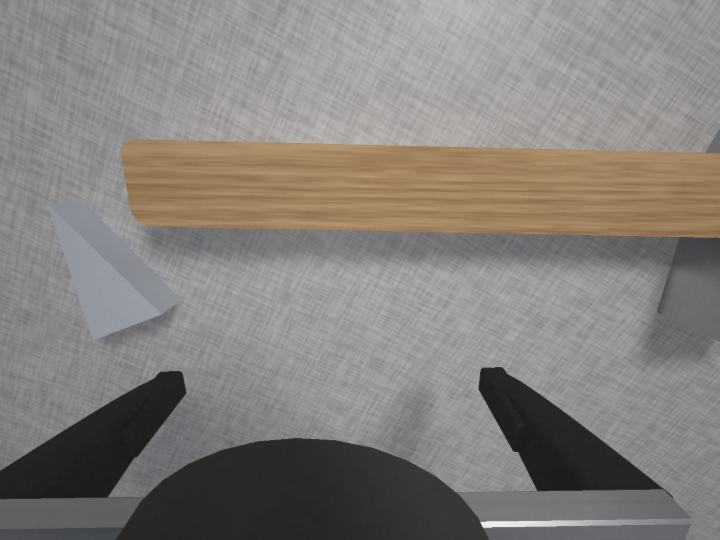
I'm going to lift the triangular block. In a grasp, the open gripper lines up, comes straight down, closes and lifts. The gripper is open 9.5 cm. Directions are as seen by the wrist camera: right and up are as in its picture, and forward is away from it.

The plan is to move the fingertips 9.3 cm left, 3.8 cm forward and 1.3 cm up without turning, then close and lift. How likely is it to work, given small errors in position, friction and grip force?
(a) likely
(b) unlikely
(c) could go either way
c

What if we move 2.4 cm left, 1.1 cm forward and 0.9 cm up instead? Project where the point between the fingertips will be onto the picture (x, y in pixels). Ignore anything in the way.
(266, 345)
